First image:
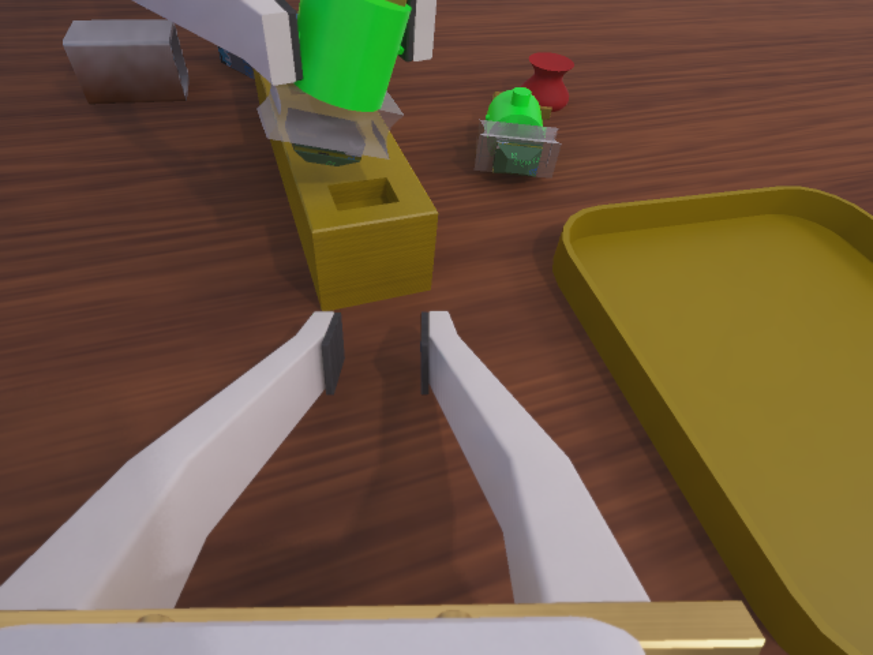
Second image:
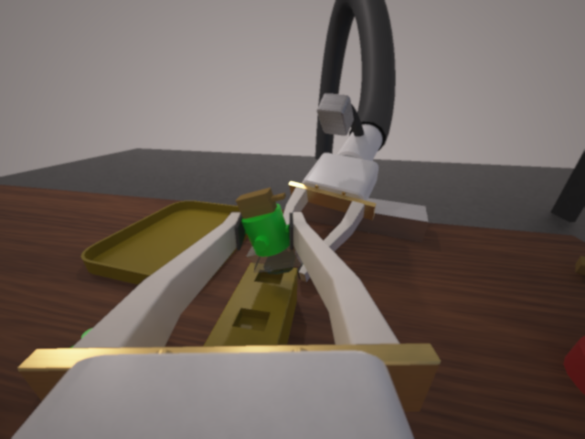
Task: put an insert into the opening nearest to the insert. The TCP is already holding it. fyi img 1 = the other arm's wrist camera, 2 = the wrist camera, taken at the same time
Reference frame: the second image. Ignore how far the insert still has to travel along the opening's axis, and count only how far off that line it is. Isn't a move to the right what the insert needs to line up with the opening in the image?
No

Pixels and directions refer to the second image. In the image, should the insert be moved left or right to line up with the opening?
Left

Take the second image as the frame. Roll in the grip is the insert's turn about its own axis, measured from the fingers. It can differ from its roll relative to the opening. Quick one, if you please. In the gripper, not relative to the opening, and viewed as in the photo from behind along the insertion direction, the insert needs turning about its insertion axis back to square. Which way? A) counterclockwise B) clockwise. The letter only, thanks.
A

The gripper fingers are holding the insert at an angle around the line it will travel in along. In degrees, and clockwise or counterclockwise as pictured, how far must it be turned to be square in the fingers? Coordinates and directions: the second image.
11 degrees, counterclockwise

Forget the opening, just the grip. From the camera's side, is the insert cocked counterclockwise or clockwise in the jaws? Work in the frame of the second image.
clockwise

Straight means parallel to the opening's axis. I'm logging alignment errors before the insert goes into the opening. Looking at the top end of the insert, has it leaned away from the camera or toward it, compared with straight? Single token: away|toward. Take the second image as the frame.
away

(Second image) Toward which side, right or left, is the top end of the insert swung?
left

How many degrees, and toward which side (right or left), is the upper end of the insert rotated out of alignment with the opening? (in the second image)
17° to the left

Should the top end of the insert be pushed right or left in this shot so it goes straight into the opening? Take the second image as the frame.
Right.

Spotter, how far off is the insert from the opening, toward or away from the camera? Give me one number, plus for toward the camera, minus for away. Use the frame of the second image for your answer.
+8 mm
